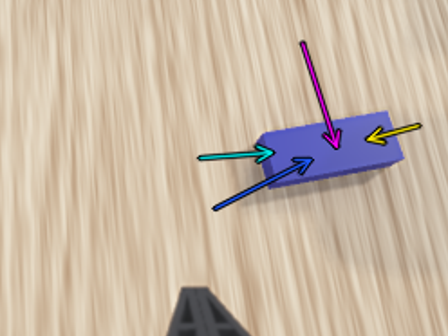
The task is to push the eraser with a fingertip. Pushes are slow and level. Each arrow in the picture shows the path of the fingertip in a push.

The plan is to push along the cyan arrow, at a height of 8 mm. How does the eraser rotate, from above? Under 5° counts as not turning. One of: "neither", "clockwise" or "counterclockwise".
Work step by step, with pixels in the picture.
The push goes from [199, 158] to [271, 152].
In the picture, it goes mostly right.
The center of mass is at [327, 150].
The push's line passes through the center of mass.
Pushing right, through the center of mass, slides it with almost no turn.
Answer: neither
